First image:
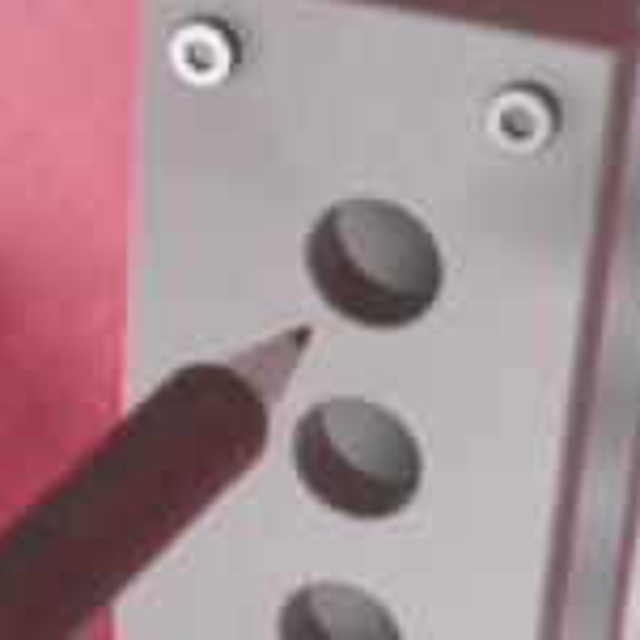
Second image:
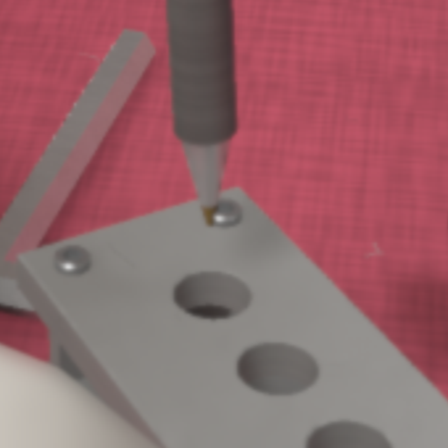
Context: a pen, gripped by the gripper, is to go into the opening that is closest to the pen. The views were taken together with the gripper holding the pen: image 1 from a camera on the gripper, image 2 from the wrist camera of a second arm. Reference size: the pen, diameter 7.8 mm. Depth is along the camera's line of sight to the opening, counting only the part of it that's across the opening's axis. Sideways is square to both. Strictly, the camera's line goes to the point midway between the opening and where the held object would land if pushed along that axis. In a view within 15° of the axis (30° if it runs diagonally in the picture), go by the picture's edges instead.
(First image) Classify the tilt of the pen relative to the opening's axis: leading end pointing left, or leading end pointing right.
Right
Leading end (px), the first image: (307, 329)
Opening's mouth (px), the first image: (374, 264)
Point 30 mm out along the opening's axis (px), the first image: (201, 469)
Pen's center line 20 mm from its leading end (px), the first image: (174, 455)
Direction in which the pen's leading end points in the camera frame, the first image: [0.50, -0.46, 0.73]
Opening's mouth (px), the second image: (212, 293)
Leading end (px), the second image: (210, 225)
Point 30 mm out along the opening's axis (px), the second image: (219, 95)
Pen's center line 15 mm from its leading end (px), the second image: (205, 124)
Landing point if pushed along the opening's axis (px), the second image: (207, 293)
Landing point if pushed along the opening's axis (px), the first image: (366, 260)
